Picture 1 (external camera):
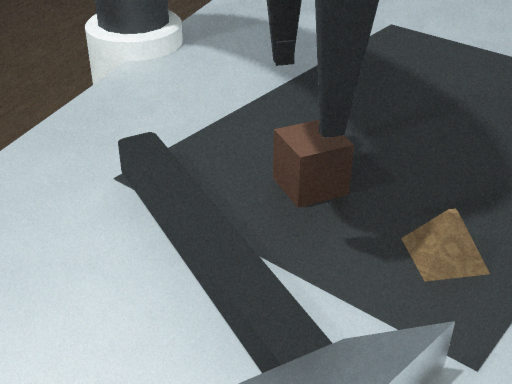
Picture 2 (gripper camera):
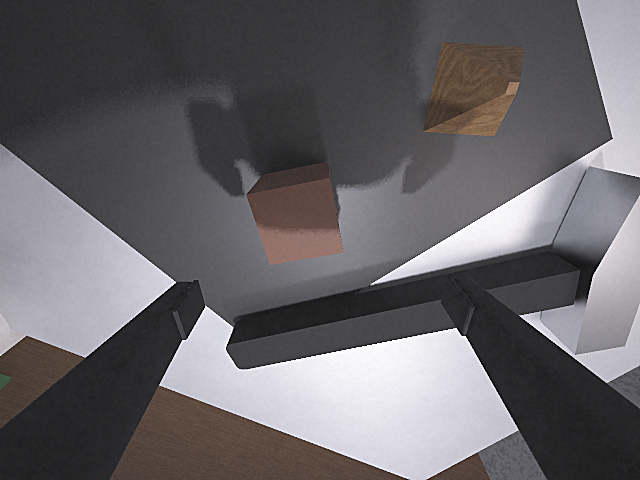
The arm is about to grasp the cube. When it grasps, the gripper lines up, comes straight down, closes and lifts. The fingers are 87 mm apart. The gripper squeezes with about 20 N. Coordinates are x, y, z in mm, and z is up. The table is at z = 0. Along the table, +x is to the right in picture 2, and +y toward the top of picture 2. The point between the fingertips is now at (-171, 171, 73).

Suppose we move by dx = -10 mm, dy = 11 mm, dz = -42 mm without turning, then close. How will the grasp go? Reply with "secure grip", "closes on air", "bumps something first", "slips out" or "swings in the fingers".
secure grip
